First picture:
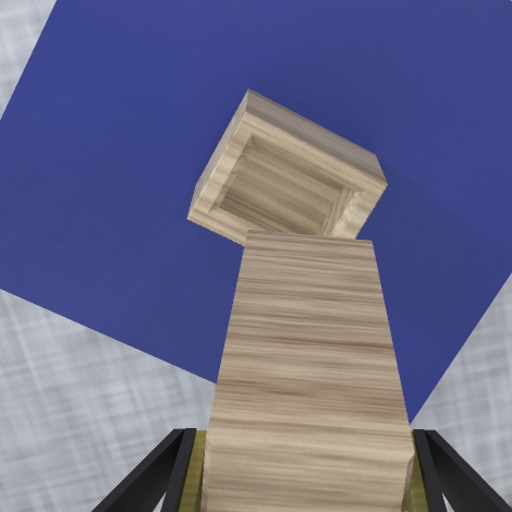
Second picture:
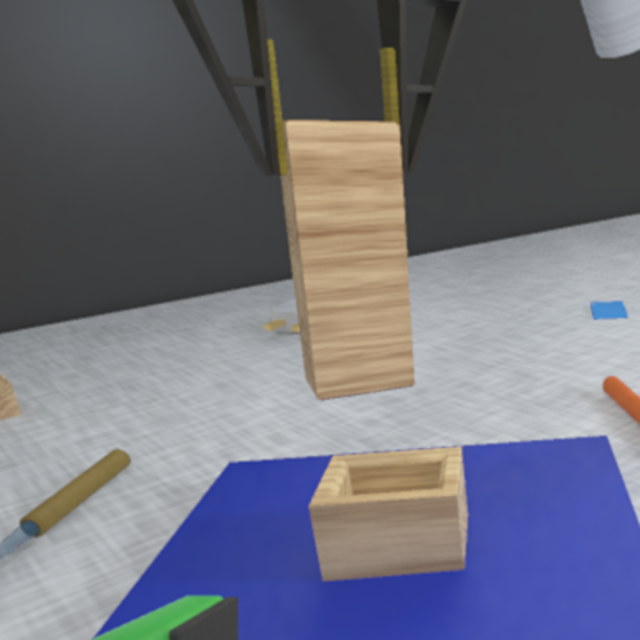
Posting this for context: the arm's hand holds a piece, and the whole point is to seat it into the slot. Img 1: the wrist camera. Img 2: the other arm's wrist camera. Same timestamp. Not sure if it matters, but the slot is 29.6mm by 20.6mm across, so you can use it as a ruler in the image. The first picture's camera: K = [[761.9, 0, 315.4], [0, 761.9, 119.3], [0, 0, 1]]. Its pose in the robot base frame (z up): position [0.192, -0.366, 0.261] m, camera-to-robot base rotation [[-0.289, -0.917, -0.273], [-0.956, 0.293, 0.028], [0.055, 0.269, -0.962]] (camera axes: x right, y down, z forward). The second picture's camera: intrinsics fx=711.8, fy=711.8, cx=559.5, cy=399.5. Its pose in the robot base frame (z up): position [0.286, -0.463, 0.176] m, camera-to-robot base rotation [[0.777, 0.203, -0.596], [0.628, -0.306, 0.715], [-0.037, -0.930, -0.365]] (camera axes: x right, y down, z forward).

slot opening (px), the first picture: (287, 202)
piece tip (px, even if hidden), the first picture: (306, 271)
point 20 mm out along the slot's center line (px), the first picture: (289, 234)
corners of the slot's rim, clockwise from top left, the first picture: (255, 142), (356, 194), (318, 259), (217, 210)
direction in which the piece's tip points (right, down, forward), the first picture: [-0.01, -0.24, 0.97]
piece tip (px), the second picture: (360, 384)
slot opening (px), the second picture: (390, 473)
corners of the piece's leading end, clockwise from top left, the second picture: (309, 382), (394, 370), (411, 386), (320, 400)
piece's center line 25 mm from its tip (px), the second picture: (352, 301)
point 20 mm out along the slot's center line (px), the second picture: (382, 412)
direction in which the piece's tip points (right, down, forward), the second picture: [-0.02, 0.93, 0.36]
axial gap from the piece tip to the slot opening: 28 mm
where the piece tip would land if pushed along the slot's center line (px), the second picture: (372, 470)
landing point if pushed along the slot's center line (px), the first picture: (301, 222)

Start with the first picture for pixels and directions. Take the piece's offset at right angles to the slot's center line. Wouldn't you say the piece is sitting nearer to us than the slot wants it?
No

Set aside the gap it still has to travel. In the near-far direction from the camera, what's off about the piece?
It's too far from the camera.

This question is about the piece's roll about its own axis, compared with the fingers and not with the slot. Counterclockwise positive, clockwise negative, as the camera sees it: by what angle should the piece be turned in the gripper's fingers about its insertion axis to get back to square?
5°

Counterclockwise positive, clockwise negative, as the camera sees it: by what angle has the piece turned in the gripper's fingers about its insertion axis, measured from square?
-5°

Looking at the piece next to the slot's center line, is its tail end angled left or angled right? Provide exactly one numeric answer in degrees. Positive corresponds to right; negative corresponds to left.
-3

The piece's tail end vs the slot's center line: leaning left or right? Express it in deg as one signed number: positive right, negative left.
-3

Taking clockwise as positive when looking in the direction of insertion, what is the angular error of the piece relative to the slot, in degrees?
-23°

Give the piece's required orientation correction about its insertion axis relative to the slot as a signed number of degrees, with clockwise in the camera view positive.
23°

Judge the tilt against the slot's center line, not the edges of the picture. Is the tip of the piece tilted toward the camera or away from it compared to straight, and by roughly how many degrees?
Away from the camera, 2°
